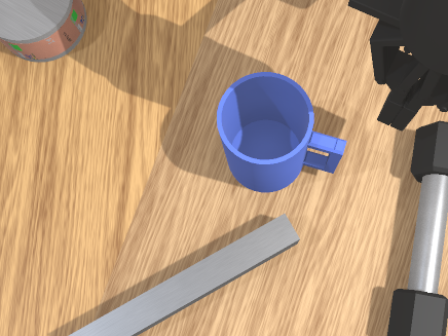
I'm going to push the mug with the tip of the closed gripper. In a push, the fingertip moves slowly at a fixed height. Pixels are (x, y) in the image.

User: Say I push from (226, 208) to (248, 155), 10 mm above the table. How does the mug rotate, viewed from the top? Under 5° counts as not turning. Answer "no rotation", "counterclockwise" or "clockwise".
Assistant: clockwise
